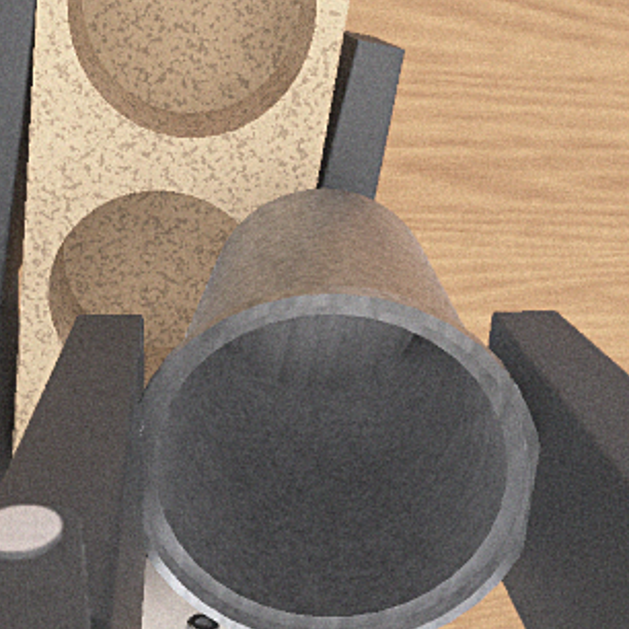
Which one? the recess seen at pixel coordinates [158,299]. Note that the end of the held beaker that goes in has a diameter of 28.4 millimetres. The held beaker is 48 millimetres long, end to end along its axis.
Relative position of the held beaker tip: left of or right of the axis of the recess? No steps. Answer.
Right
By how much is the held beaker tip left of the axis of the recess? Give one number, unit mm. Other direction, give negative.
-21.6
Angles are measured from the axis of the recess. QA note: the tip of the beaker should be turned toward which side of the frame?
Left
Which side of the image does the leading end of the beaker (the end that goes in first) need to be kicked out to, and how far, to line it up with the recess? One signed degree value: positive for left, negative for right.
6°
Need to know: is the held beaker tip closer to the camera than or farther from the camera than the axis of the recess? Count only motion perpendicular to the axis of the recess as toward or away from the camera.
Closer
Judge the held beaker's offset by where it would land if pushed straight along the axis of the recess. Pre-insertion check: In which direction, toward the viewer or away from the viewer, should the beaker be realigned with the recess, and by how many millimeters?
Away from the viewer, 0.7 mm
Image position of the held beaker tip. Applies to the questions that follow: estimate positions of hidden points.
(319, 295)
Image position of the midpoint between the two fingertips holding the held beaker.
(312, 417)
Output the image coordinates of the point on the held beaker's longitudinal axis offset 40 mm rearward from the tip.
(325, 444)
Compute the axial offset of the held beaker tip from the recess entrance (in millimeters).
9.3 mm
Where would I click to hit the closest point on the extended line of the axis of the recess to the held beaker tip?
(157, 323)
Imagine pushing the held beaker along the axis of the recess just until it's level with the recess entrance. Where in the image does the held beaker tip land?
(311, 272)
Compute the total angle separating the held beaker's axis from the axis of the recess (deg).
6°
